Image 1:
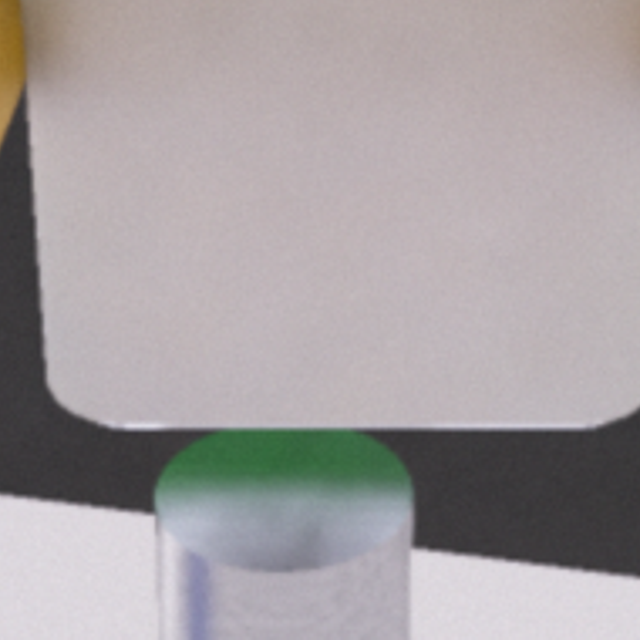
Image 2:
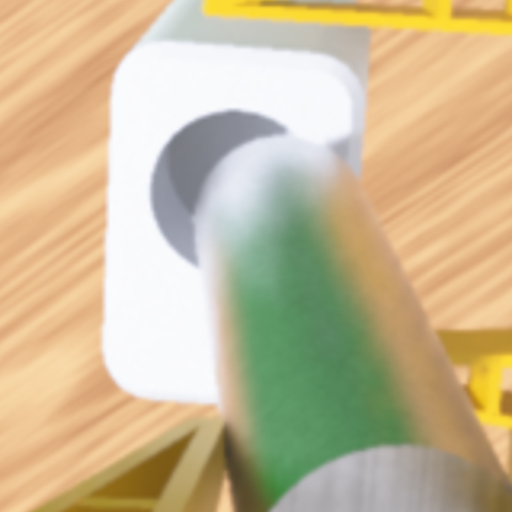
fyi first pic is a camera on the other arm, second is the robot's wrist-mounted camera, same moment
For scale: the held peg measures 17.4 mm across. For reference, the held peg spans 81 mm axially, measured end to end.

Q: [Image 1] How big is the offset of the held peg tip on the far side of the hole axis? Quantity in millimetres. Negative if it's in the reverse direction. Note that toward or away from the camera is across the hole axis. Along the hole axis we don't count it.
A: -5.4
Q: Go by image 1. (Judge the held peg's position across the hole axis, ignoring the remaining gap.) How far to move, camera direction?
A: 5.4 mm away from the camera.
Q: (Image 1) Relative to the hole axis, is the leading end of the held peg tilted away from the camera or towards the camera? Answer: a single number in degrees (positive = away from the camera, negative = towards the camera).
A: 8
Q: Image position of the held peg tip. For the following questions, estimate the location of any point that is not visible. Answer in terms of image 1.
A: (284, 491)
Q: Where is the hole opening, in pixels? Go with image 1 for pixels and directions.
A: (289, 315)
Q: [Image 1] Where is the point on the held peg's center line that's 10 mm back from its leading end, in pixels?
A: (284, 617)
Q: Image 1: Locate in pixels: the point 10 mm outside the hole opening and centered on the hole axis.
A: (290, 432)
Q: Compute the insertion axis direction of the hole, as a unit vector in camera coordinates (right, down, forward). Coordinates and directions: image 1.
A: [0.01, -0.92, -0.39]
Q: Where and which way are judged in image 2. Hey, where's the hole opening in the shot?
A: (236, 195)
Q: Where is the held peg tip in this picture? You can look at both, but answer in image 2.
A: (282, 221)
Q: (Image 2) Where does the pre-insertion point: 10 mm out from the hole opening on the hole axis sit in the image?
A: (228, 219)
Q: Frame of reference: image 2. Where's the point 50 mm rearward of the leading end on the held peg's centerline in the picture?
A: (336, 396)
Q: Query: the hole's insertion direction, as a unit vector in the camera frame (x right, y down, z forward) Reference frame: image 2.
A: [-0.01, -0.30, 0.95]
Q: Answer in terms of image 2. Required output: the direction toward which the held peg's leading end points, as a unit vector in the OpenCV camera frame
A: [-0.15, -0.31, 0.94]
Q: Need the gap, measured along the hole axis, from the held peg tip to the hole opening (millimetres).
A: 10.4 mm
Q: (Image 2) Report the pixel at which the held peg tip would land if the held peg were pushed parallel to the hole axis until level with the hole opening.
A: (287, 197)
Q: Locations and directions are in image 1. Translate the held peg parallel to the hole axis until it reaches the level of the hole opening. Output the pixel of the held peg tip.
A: (282, 366)
